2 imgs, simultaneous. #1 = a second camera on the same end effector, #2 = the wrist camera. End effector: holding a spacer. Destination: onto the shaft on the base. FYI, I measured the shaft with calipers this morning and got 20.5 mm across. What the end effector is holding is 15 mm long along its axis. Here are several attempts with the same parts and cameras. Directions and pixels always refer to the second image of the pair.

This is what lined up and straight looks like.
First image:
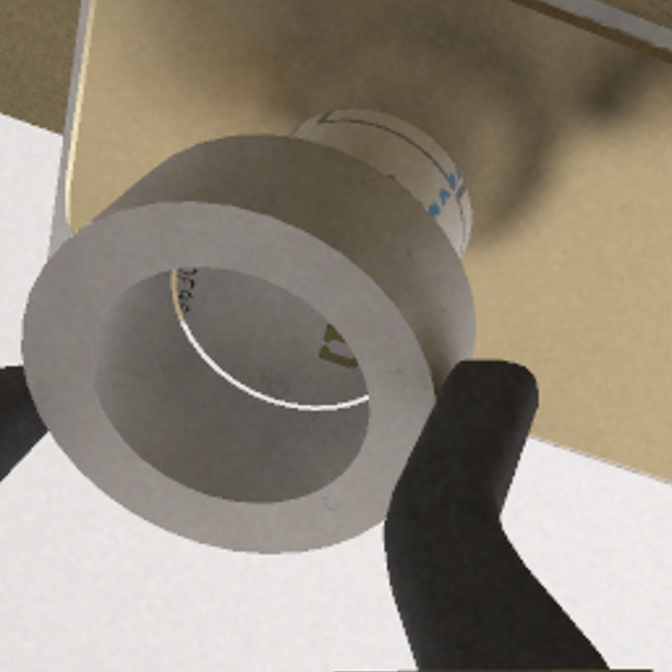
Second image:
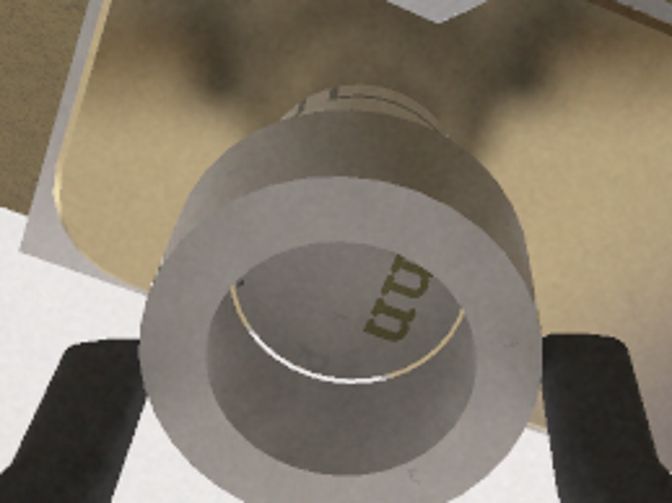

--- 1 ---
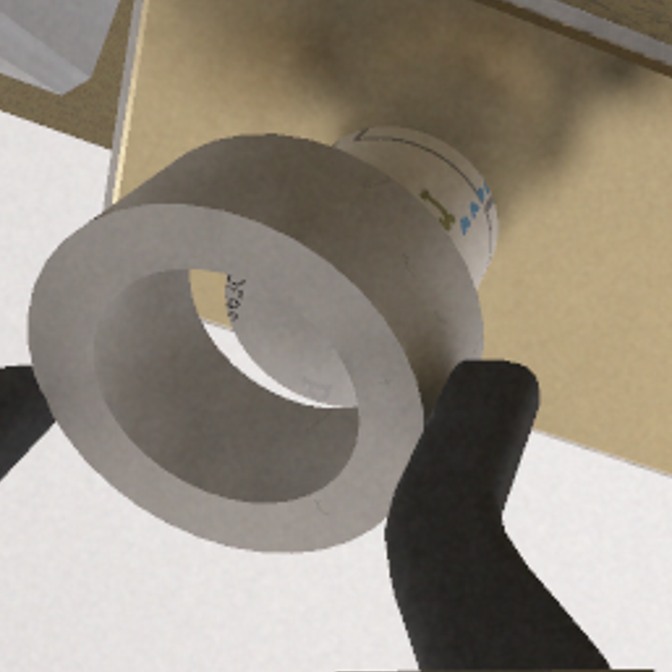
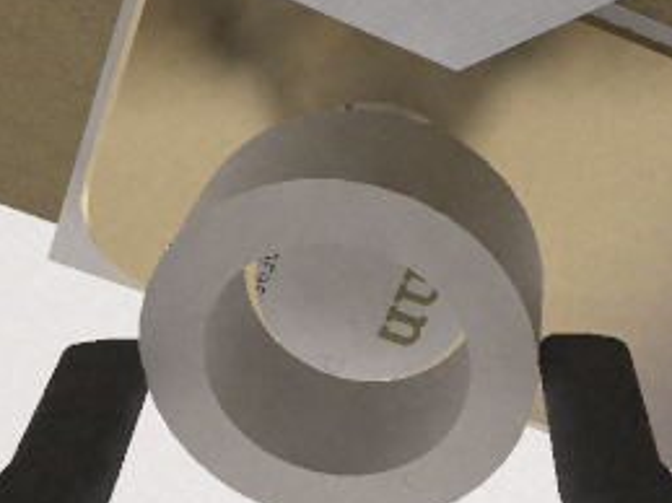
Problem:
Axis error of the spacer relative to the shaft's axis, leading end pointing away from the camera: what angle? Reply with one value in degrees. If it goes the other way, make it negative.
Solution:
-1
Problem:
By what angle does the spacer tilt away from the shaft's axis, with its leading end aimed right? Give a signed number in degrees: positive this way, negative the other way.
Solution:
6
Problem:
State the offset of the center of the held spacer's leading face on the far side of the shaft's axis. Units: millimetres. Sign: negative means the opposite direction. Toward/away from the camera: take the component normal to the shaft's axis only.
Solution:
-4.1
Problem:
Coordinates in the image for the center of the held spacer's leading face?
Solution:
(363,279)

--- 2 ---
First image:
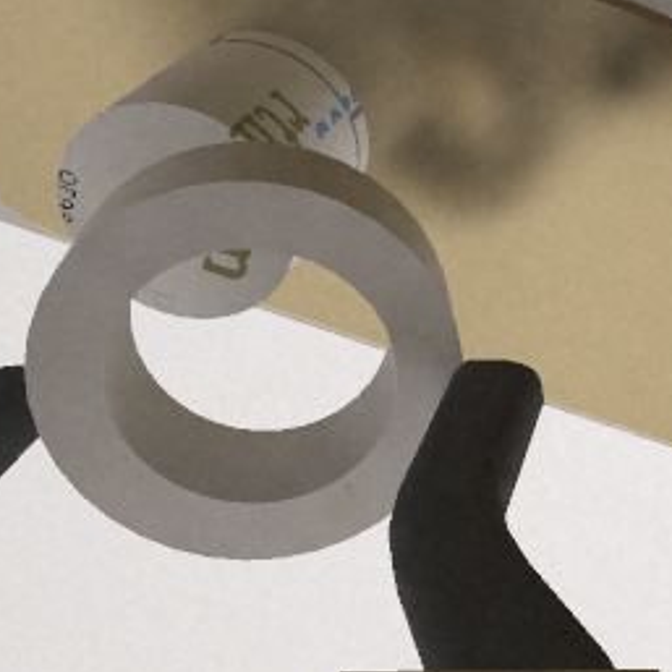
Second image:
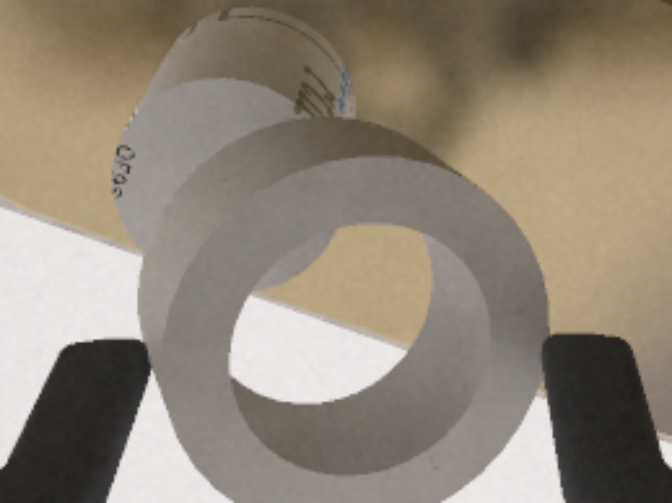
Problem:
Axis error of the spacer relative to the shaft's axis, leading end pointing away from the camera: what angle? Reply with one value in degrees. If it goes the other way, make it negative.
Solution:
12
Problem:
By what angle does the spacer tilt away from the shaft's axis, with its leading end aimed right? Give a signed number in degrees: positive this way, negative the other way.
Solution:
-16
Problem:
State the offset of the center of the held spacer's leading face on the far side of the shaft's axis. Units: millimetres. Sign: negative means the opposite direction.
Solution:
5.2
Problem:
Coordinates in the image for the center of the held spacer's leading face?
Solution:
(318,293)

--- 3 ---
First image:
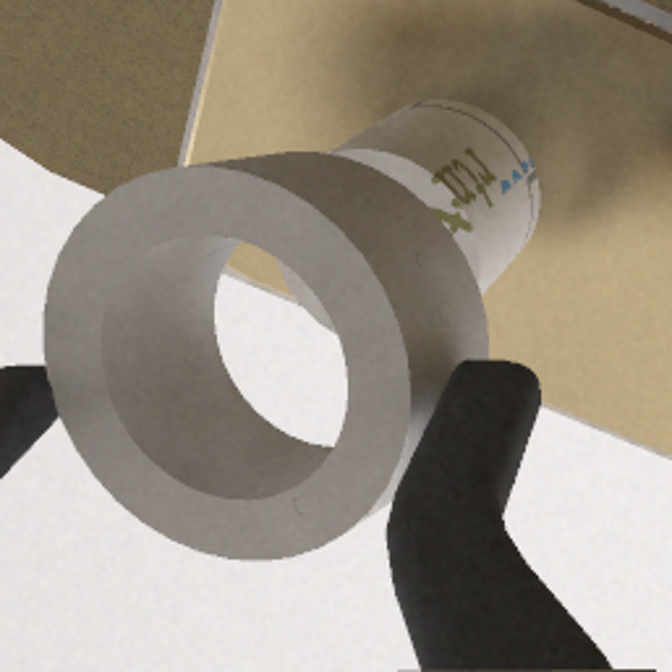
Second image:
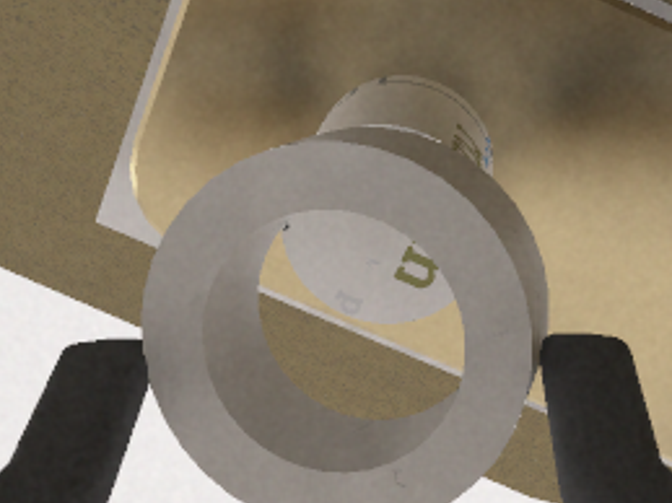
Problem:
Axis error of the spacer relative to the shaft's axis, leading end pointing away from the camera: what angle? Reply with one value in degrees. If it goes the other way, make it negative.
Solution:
7
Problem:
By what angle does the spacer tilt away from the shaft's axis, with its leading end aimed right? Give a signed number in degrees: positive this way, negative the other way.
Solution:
9
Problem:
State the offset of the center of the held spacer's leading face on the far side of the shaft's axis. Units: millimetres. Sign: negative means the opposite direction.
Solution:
2.3
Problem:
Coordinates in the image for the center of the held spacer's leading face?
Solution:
(372,305)

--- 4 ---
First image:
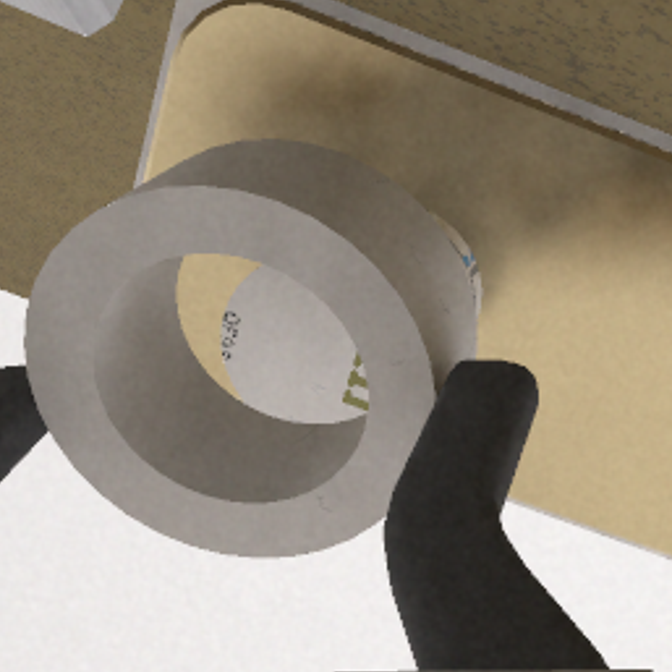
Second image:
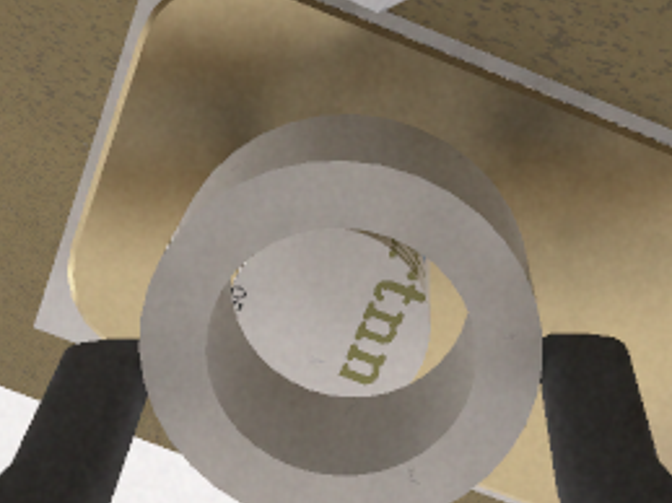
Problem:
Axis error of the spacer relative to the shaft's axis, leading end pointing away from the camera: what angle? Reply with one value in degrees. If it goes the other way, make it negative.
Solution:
-3
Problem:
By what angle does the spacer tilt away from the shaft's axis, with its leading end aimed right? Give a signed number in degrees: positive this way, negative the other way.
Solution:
-1
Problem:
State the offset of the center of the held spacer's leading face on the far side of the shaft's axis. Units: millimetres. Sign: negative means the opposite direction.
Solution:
-8.6
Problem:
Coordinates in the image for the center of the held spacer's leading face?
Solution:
(350,289)
